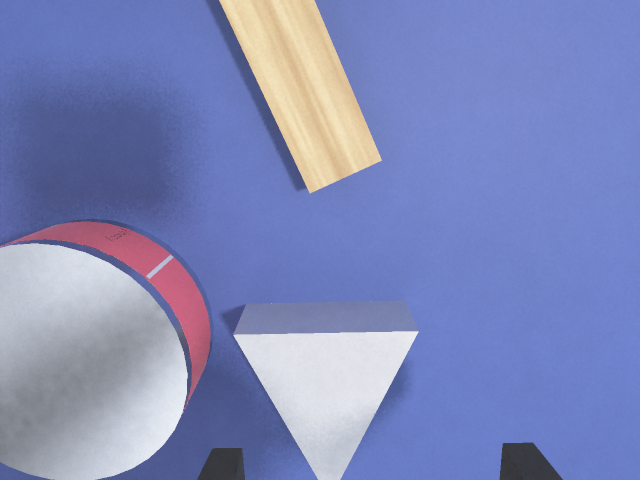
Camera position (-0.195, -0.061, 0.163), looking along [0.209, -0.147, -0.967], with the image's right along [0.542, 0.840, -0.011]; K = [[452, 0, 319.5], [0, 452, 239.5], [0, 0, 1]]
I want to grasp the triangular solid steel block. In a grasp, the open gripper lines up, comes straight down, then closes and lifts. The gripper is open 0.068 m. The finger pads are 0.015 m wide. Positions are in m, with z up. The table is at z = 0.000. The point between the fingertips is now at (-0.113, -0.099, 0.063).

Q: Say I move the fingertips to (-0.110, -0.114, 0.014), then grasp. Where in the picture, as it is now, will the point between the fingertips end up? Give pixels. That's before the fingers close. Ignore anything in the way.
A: (329, 396)

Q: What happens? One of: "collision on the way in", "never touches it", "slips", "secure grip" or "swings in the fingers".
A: secure grip

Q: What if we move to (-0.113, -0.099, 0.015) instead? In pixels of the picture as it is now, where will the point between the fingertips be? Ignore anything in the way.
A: (358, 373)

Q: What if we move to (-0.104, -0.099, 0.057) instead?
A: (385, 477)

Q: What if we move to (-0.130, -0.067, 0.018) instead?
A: (412, 295)

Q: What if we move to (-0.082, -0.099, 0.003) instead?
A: (396, 413)

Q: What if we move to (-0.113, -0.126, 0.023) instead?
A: (295, 420)
